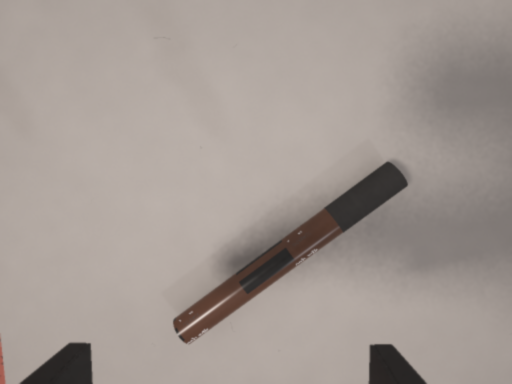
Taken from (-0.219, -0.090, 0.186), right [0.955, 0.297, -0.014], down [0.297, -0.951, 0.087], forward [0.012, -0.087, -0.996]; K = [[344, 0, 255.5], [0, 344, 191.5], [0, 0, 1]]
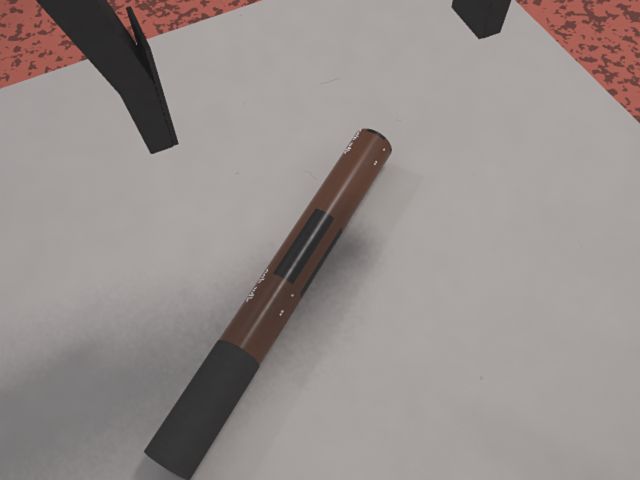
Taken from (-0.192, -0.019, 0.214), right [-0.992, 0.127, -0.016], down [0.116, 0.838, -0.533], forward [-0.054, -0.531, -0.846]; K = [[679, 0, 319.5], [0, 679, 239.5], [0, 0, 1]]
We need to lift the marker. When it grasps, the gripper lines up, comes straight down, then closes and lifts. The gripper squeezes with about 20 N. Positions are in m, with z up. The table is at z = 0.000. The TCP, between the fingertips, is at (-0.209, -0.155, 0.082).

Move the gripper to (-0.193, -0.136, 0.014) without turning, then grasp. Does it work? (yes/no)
no

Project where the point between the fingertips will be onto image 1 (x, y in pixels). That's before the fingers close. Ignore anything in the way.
(283, 263)
